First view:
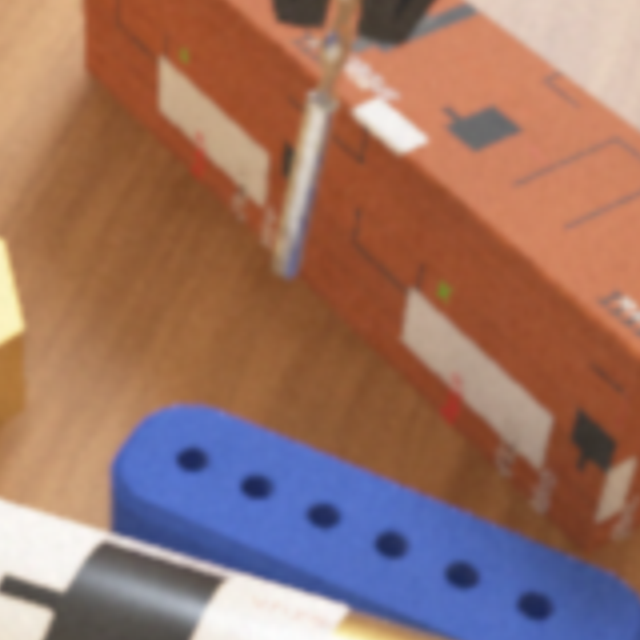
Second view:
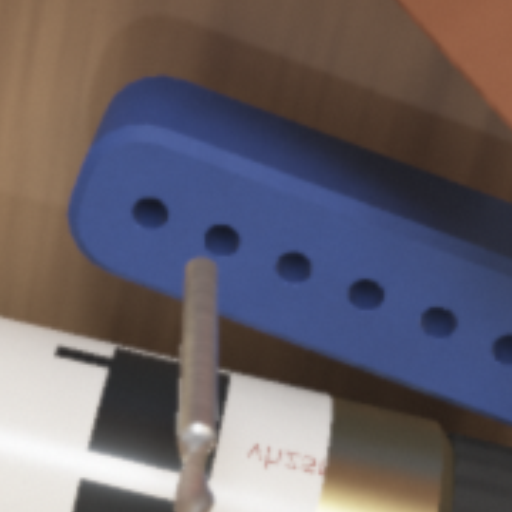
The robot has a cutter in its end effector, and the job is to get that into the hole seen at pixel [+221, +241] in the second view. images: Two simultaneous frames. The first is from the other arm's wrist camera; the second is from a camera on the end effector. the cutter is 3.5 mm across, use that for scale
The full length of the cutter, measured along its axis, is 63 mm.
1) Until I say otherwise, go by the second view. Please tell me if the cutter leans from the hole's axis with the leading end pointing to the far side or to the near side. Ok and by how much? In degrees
4° to the near side
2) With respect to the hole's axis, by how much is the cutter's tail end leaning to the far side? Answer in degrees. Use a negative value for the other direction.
4
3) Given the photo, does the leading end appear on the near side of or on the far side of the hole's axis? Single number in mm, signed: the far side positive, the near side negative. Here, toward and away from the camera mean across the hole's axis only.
-10.6
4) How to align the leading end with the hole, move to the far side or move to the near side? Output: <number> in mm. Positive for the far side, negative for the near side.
10.6
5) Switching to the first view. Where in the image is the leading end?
(285, 268)
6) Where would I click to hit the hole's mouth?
(257, 487)
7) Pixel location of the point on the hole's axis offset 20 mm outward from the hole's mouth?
(266, 379)
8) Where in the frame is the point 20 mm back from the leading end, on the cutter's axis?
(311, 152)
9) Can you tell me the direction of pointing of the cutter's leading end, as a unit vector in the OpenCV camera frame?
[-0.02, 0.60, 0.80]
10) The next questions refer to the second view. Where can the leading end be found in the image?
(201, 269)
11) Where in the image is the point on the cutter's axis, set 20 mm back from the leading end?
(198, 386)
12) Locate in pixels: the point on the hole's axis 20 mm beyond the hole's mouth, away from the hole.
(204, 320)
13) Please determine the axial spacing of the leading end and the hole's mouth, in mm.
28.4
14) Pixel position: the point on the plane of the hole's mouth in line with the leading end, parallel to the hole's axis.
(227, 160)
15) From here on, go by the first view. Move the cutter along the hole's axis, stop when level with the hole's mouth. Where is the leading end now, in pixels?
(271, 426)
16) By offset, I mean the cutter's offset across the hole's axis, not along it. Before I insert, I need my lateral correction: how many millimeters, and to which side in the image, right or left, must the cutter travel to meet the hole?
1.2 mm, left
